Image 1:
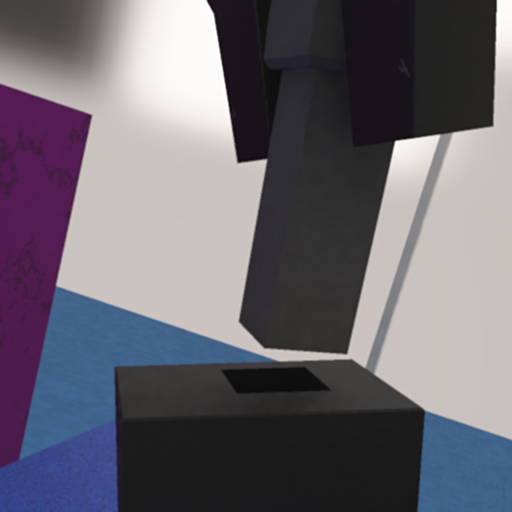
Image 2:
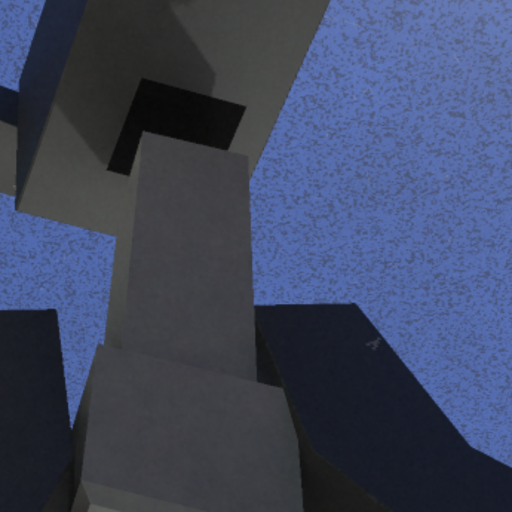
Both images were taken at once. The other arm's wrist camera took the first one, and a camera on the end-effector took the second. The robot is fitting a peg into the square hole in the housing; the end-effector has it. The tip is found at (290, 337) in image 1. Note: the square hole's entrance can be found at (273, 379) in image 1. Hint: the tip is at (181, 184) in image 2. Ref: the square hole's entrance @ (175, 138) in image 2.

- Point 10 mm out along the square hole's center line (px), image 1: (275, 307)
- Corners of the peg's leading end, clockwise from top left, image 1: (238, 321), (314, 327), (347, 354), (263, 348)
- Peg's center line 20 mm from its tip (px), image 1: (320, 190)
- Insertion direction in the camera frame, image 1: [0.01, 0.97, 0.22]
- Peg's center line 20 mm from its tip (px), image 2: (176, 310)
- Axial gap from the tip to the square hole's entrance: 5.6 mm
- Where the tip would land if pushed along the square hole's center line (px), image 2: (176, 159)
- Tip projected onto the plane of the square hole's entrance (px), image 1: (289, 376)
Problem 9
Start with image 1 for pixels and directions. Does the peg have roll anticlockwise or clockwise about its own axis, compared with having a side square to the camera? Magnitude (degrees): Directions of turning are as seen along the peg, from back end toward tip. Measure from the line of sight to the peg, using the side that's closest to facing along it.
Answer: 23° anticlockwise
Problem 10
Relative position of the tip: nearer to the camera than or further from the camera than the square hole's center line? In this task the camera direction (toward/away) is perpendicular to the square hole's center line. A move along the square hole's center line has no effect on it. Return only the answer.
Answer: Further
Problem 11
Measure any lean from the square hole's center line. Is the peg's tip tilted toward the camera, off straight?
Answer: No.
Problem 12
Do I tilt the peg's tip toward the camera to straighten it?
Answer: Yes.
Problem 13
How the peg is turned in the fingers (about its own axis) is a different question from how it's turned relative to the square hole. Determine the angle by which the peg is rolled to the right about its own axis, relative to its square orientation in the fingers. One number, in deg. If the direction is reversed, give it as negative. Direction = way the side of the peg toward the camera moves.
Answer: -10
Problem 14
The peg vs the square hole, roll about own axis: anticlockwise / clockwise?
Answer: Anticlockwise
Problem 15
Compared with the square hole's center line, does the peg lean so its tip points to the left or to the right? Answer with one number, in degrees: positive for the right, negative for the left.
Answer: -9
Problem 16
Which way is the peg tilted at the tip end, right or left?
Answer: Left
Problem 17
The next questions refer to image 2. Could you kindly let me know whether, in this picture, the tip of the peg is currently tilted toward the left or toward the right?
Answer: The tip is tilted toward the right.
